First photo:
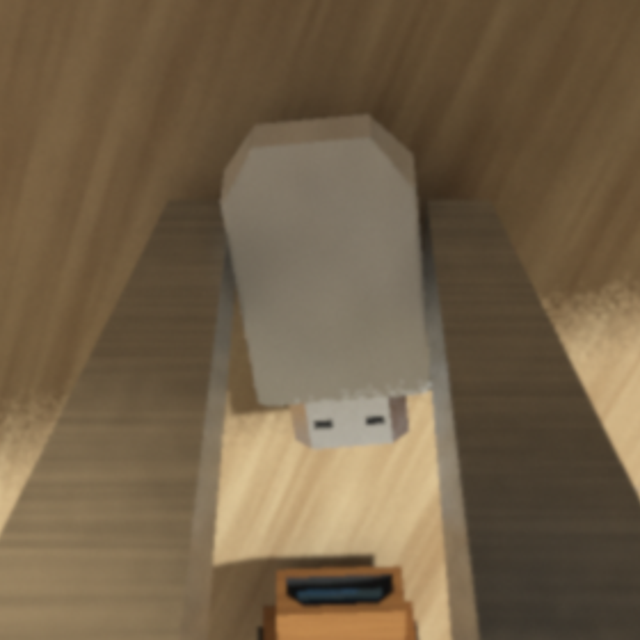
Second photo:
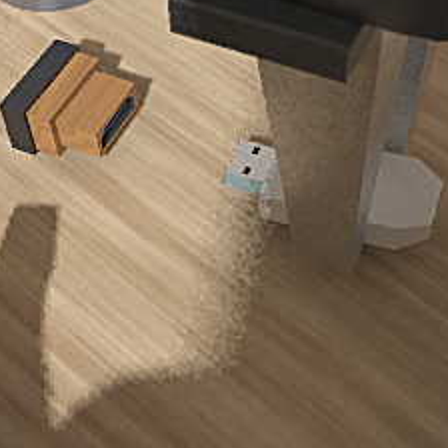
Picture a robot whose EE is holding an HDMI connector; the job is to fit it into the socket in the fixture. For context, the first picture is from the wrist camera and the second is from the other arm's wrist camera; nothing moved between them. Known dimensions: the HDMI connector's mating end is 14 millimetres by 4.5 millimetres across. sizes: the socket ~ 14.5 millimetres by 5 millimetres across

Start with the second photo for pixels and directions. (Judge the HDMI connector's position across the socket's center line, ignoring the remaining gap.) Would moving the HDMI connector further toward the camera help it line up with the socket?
No
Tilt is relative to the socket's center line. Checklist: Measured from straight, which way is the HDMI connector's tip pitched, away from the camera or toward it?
The tip is pitched 3° toward the camera.
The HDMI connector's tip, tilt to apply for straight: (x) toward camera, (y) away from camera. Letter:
y
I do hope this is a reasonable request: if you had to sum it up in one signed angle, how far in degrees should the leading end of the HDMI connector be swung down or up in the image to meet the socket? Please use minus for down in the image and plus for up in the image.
+5°
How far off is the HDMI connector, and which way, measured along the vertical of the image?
1 mm toward the bottom
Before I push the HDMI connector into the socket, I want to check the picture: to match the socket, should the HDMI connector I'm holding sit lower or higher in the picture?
higher
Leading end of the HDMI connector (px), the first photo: (352, 434)
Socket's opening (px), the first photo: (340, 590)
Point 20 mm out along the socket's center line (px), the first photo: (340, 485)
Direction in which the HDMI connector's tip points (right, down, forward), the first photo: [0.11, 0.81, 0.58]
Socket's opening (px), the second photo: (117, 120)
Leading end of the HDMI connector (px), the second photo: (232, 163)
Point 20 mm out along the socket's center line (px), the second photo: (198, 146)
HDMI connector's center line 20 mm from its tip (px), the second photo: (323, 184)
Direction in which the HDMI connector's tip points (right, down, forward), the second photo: [-0.95, -0.22, 0.20]
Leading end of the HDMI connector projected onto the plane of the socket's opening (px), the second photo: (114, 124)
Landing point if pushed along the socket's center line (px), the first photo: (350, 589)
